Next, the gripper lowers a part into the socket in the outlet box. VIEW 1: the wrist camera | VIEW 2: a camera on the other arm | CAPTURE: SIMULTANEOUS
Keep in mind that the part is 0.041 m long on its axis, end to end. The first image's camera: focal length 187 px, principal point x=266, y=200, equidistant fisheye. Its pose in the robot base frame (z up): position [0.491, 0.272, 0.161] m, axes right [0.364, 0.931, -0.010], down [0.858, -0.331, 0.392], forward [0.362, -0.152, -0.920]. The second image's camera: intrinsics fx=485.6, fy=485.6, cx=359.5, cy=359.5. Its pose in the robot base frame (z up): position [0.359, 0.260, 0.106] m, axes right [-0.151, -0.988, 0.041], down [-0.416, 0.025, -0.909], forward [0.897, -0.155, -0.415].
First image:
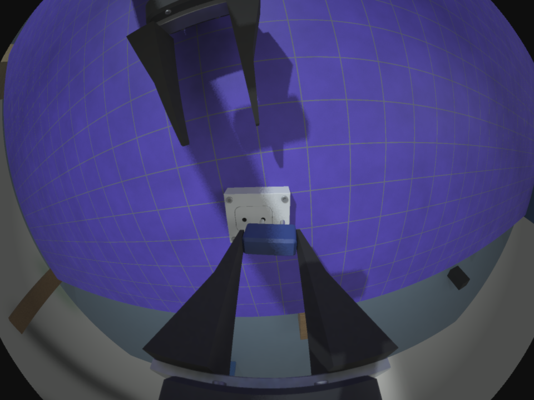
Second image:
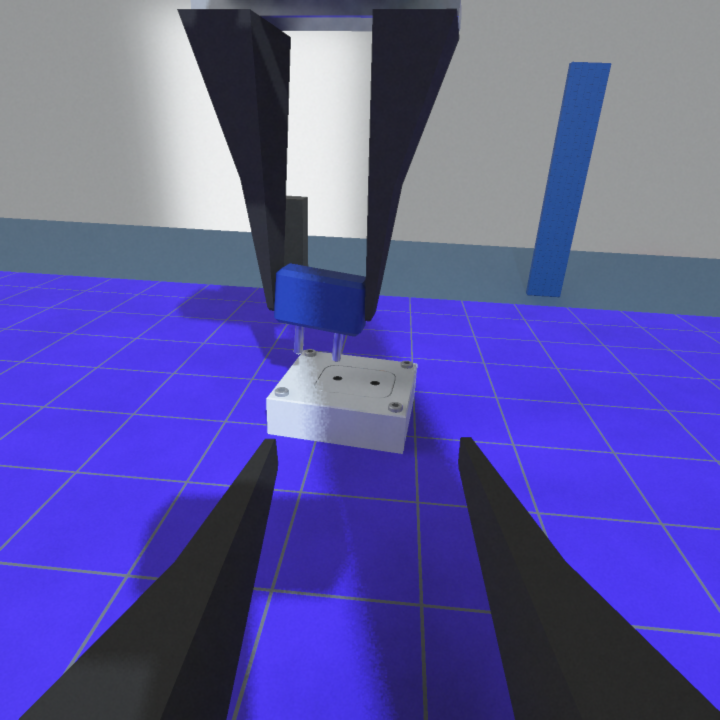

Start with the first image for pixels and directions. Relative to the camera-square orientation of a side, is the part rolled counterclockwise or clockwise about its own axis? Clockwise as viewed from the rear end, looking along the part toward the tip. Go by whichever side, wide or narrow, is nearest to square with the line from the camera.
Counterclockwise
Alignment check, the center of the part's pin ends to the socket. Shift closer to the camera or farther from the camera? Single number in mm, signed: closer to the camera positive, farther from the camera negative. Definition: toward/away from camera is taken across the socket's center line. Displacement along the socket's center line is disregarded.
-7.1
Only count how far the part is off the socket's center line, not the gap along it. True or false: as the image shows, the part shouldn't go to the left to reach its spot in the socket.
False
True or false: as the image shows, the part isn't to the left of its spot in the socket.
True
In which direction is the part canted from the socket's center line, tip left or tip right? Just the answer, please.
Right
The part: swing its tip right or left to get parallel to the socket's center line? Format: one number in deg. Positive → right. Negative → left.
-4.4
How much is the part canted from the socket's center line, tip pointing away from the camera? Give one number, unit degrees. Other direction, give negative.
-1.2
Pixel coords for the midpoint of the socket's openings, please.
x=253, y=219
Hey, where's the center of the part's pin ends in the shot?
x=272, y=221
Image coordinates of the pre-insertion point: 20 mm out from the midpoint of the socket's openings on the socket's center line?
x=252, y=230
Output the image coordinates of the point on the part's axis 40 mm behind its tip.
x=268, y=247
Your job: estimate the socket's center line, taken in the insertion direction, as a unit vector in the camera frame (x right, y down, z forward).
[0.01, -0.39, 0.92]
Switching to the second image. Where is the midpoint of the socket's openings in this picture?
x=356, y=380
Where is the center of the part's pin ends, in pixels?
x=316, y=356
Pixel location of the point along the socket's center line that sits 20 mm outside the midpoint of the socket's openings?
x=357, y=343
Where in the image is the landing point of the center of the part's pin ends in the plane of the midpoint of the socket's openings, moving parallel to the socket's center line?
x=316, y=380
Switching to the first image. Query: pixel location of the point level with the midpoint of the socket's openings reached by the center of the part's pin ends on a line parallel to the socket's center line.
x=272, y=214
